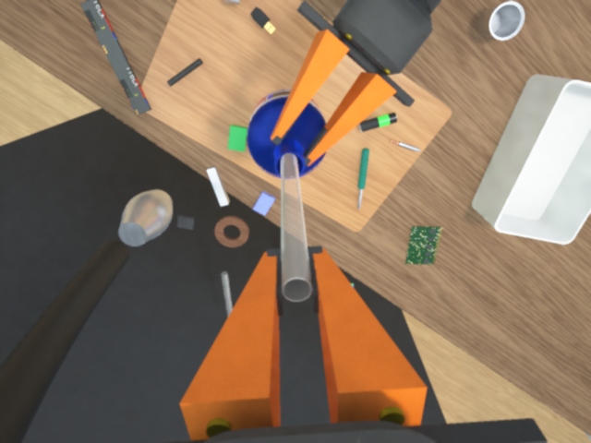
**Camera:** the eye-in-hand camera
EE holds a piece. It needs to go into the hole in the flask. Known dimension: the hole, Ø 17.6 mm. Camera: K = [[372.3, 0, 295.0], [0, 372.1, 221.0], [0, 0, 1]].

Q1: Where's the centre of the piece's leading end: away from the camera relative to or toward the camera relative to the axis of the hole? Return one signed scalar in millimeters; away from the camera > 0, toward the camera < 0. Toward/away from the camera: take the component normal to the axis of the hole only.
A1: -4.3
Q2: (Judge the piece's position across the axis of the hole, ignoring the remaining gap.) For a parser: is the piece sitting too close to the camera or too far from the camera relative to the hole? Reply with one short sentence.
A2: It is too close to the camera.
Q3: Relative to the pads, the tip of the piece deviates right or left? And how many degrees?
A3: 0°
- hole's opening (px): (289, 166)
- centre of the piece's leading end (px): (288, 160)
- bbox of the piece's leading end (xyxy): [280, 153, 297, 168]
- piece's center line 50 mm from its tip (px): (290, 191)
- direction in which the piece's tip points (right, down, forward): [-0.04, -0.48, 0.88]
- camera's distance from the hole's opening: 25.5 cm
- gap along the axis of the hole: 1.2 mm
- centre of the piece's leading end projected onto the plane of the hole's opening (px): (288, 160)
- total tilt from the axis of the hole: 0°
